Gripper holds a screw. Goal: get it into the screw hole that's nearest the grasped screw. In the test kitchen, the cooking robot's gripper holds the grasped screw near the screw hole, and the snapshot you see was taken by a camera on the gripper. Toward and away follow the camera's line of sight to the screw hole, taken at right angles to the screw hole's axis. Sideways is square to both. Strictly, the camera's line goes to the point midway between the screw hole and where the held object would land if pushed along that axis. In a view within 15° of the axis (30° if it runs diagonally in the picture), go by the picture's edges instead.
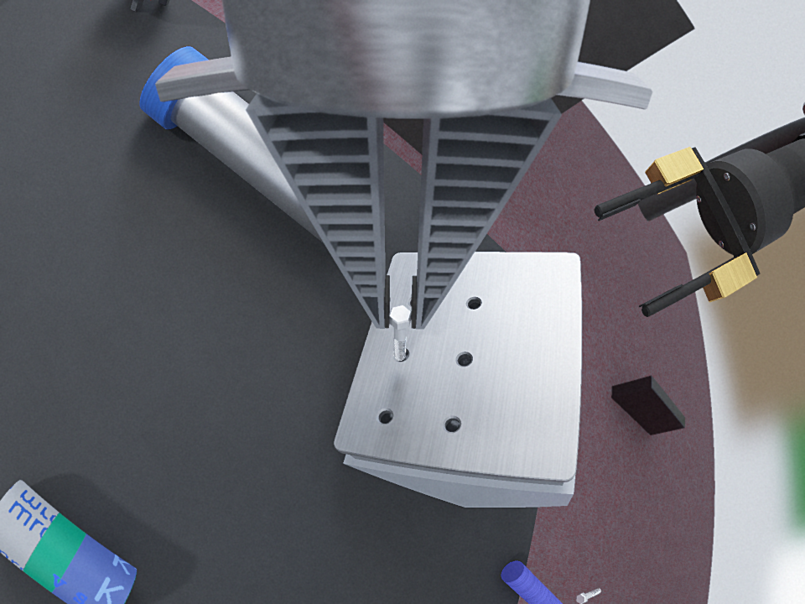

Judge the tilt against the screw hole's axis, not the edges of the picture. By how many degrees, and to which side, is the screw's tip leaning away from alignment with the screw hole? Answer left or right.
15 degrees, left
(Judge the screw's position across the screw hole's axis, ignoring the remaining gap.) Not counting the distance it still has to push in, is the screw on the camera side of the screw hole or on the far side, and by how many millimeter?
On the camera side, 6 mm.
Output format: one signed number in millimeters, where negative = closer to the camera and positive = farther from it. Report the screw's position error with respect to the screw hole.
-6
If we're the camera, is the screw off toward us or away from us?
toward us
